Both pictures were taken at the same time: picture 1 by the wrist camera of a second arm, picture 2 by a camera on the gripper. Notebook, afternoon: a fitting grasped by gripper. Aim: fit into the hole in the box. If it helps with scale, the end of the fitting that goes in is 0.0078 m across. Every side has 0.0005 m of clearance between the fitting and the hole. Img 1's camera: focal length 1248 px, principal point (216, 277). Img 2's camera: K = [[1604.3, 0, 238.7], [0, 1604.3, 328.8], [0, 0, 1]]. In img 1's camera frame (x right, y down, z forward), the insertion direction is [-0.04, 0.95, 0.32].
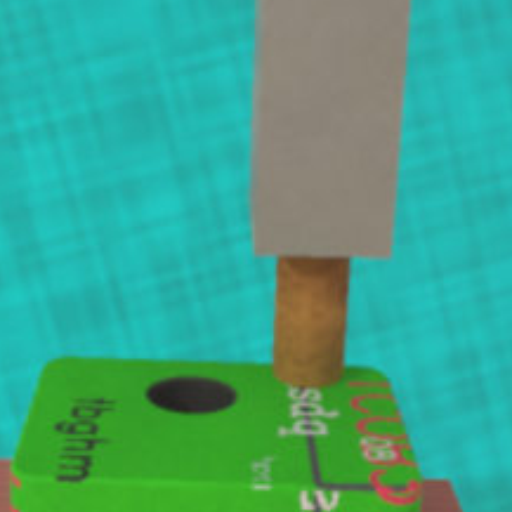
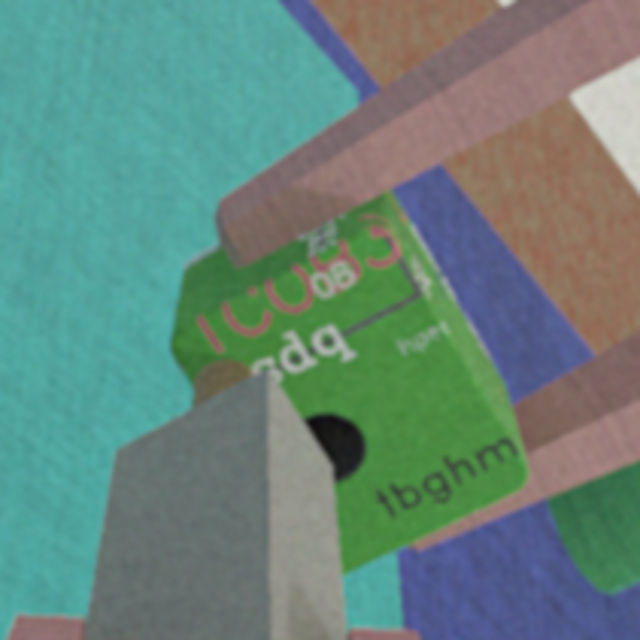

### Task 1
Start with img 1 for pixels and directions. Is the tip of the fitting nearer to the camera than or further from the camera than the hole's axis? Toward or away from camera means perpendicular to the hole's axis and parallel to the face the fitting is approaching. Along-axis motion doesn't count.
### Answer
Further
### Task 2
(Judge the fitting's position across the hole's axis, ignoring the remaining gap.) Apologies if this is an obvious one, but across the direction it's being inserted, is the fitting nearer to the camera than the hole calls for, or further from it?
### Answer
further
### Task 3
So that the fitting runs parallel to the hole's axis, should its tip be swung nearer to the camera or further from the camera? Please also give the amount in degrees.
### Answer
Nearer, 1.2°
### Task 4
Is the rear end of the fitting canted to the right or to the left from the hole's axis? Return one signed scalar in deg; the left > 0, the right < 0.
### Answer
+0.7
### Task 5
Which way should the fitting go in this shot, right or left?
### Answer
It should go left.
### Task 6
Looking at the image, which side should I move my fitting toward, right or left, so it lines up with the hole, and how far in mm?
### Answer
Left, 12.3 mm
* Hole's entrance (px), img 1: (191, 394)
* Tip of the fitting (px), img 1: (307, 373)
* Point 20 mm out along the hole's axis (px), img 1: (198, 210)
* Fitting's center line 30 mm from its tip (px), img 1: (322, 103)
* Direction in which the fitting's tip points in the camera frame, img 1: [-0.02, 0.94, 0.34]
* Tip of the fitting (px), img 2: (226, 388)
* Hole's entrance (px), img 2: (326, 448)
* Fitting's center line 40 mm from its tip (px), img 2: (218, 577)
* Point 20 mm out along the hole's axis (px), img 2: (328, 537)
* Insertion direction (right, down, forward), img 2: [0.04, -0.40, 0.92]
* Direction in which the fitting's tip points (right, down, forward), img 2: [0.01, -0.40, 0.92]
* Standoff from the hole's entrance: 0.2 mm
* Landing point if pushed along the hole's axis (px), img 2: (226, 388)
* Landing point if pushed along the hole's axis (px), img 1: (307, 375)
